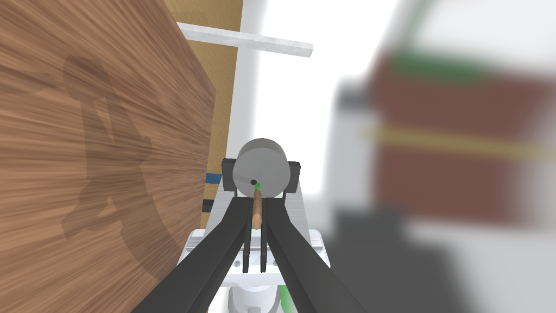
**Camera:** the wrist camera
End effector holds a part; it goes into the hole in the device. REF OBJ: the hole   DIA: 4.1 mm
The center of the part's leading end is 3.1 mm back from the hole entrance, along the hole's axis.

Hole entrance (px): (253, 182)
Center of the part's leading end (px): (258, 185)
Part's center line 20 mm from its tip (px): (257, 199)
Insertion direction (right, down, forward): [-0.09, -0.35, 0.93]
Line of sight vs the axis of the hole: 28.0 degrees
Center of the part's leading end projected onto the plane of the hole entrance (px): (258, 183)
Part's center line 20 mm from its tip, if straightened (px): (257, 203)
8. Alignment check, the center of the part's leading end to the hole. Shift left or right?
Left
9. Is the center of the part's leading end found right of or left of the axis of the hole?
Right
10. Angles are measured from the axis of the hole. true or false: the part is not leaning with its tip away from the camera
false
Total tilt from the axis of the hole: 7.7 degrees
